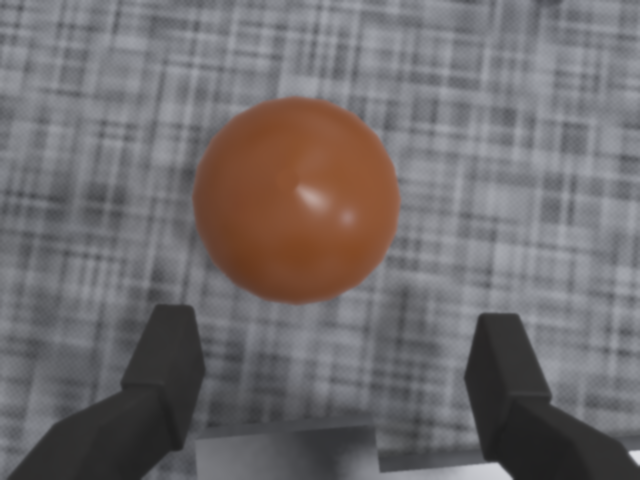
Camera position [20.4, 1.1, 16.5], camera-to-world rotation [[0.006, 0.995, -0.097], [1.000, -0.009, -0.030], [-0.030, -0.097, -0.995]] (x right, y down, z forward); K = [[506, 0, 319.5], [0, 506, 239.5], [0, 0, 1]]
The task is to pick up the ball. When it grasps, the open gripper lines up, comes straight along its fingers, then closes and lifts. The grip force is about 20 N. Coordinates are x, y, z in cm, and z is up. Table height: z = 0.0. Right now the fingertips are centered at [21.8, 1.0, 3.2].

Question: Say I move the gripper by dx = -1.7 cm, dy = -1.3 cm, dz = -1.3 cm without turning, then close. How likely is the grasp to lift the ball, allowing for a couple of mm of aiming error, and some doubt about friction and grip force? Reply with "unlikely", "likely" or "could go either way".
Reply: could go either way

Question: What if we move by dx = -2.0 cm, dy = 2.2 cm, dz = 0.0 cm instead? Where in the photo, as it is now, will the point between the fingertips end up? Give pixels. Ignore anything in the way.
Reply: [417, 266]
